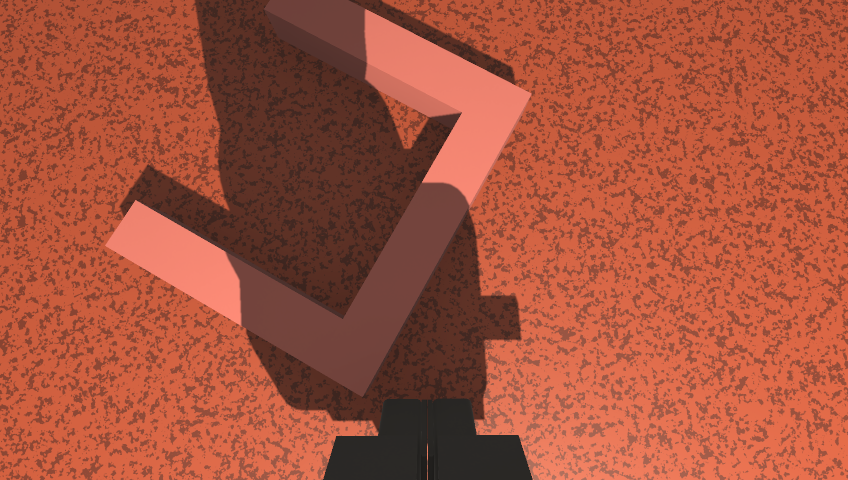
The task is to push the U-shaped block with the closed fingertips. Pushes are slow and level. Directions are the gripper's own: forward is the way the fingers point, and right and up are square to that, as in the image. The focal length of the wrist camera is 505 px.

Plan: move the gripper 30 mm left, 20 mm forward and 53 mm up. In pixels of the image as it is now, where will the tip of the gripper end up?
[341, 264]

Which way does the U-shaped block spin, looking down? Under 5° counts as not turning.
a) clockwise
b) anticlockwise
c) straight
a
